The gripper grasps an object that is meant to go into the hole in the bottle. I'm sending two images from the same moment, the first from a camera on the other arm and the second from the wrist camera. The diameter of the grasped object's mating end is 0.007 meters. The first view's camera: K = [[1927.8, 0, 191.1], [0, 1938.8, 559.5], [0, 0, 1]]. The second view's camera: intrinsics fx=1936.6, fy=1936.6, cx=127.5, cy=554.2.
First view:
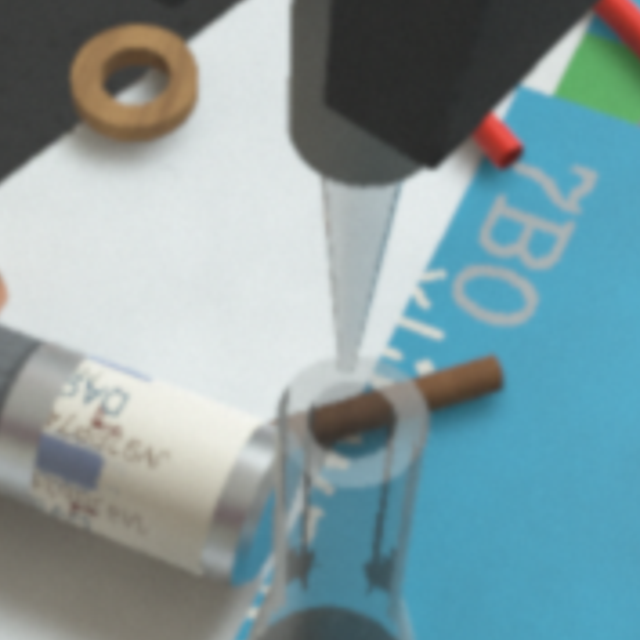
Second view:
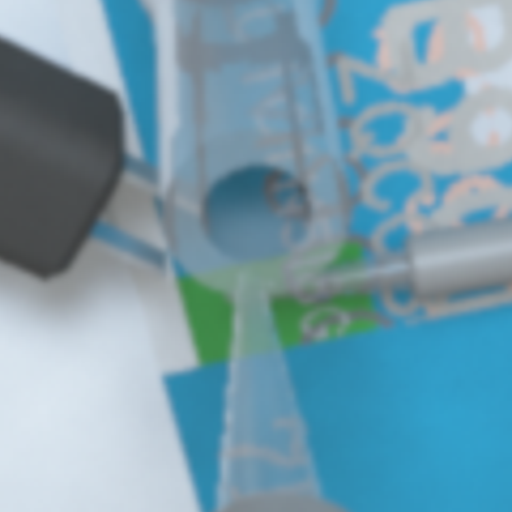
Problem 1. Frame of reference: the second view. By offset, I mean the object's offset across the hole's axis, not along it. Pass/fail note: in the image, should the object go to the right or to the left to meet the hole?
To the right
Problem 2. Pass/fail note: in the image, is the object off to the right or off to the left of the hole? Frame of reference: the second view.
Off to the left
